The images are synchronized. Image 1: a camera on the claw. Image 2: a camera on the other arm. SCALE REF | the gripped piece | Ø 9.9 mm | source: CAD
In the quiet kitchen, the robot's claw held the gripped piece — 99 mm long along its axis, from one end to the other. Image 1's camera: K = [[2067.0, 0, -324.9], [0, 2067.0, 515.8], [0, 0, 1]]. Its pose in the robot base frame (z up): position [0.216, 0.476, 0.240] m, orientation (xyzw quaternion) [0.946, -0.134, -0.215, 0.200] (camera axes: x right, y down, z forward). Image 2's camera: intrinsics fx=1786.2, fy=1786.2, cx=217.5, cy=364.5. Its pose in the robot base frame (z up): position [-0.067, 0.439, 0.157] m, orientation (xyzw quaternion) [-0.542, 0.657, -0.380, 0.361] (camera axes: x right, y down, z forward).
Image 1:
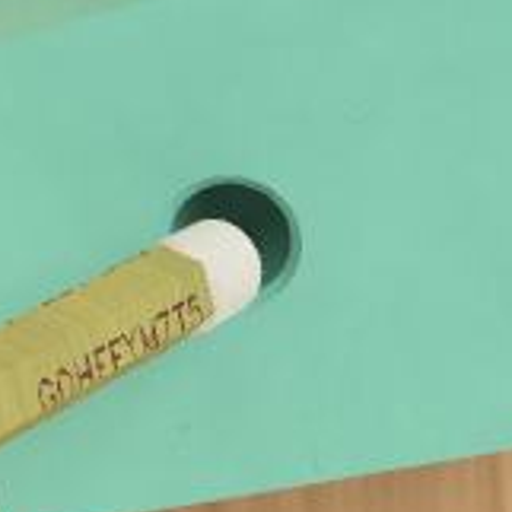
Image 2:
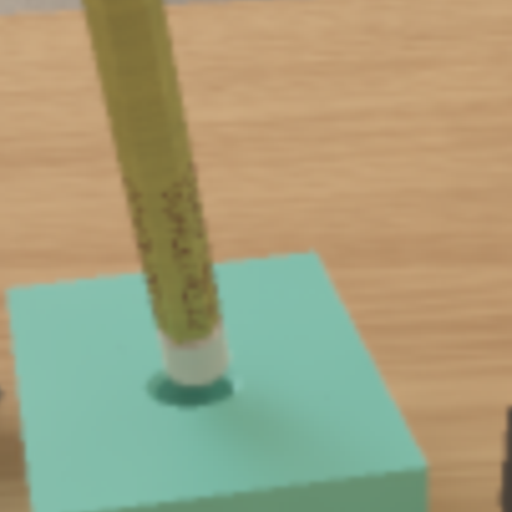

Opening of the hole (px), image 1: (227, 244)
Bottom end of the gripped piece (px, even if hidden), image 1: (221, 264)
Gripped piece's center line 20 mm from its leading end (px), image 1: (116, 322)
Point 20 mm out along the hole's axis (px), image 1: (199, 314)
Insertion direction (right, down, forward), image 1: [0.35, -0.44, 0.83]
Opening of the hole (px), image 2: (193, 384)
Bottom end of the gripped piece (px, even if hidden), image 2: (198, 365)
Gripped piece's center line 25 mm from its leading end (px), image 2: (173, 246)
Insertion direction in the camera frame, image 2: [0.06, 0.89, 0.45]
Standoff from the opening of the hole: 3.3 mm
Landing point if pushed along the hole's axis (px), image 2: (199, 384)
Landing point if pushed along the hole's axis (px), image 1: (225, 253)

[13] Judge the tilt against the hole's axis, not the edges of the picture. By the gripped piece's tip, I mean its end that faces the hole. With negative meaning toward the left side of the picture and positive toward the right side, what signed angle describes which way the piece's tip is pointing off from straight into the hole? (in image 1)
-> +20.7°

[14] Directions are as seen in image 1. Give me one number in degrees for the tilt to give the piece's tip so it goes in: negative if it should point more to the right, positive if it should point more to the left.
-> +20.7°

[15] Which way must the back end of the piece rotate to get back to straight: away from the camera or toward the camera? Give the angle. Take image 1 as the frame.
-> Toward the camera, 5.7°

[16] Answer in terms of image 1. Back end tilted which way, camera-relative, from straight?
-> Away from the camera.

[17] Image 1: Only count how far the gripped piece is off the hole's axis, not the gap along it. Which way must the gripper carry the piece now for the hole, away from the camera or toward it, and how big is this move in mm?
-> Toward the camera, 1.0 mm.
